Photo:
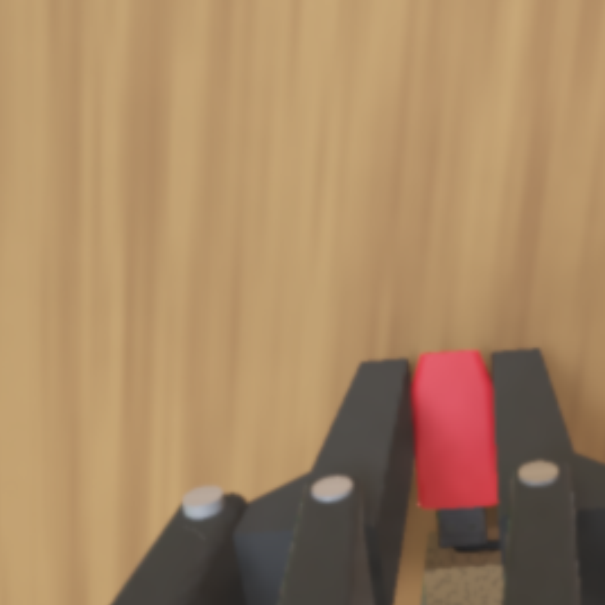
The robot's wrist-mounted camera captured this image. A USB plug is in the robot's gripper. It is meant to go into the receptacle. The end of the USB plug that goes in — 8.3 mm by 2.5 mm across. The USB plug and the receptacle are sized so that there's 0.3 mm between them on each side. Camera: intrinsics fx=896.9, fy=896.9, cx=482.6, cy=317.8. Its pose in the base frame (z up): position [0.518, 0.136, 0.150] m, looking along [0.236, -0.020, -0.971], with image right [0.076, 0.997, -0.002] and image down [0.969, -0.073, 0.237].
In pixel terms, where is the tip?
x=463, y=545

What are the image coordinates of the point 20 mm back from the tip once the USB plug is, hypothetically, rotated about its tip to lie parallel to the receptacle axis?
x=453, y=431

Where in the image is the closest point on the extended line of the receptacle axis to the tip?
x=482, y=544

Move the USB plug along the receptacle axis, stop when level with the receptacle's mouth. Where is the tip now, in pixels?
x=463, y=547

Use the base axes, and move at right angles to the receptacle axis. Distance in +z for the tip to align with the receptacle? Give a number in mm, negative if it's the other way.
0

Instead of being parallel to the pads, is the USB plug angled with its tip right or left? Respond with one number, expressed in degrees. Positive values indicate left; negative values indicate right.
+1

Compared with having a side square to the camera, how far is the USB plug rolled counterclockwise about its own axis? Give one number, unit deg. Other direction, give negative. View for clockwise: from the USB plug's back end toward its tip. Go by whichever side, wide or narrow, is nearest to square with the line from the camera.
-3

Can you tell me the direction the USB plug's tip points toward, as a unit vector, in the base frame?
[0.98, -0.01, 0.20]

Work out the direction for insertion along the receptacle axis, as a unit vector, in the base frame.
[1.00, 0.00, 0.00]

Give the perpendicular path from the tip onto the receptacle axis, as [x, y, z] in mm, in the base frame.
[0.0, 3.3, 0.1]

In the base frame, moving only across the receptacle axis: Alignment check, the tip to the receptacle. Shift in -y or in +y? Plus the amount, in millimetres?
+y, 3 mm

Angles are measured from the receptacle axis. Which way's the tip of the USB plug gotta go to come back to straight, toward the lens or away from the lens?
Away

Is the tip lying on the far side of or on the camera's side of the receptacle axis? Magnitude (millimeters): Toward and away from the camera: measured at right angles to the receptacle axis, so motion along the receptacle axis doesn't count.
0 mm
